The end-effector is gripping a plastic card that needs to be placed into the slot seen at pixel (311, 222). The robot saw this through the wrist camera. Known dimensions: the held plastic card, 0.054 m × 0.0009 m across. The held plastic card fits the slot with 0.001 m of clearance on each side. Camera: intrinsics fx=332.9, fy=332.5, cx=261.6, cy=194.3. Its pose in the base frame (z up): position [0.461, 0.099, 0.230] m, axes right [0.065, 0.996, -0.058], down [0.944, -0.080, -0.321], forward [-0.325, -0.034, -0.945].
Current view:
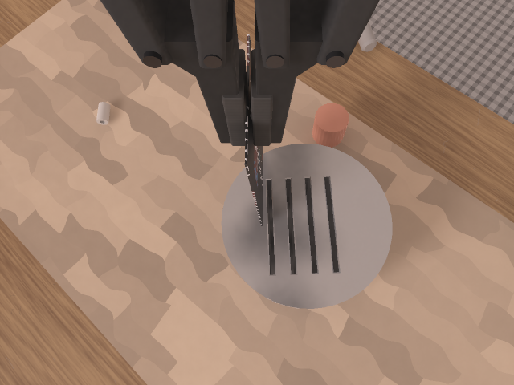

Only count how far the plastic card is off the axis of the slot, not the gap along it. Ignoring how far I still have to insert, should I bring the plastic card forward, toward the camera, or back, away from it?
I should bring it forward.
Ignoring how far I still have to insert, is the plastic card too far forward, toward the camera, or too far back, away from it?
It's too far back.
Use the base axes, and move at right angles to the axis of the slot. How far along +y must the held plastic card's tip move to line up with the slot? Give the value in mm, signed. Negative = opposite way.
26.5
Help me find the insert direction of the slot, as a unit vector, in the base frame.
[0.00, 0.00, -1.00]
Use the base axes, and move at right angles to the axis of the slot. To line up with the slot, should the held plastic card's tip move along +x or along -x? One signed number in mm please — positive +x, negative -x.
26.7
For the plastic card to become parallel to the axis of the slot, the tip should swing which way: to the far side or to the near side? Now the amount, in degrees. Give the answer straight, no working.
0 degrees
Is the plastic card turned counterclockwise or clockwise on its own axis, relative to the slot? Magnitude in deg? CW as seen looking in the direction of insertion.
Clockwise, 2 degrees
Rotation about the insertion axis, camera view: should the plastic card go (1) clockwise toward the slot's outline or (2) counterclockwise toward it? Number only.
2
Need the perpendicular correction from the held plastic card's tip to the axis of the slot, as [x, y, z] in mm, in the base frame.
[26.7, 26.5, 0.0]
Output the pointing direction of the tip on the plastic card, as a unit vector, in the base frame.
[0.00, 0.00, -1.00]
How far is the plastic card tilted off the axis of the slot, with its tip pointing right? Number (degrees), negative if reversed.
0
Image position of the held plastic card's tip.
(261, 181)
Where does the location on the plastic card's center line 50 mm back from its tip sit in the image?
(255, 142)
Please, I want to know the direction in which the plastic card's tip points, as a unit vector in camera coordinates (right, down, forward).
[0.06, 0.32, 0.95]
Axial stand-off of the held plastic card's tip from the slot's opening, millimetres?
Unclear when looking along the axis: about 0 to 14 mm. A side view would help.
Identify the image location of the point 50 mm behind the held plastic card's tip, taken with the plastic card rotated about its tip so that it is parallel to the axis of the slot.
(255, 142)
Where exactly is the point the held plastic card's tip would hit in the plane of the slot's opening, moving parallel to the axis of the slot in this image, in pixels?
(262, 183)
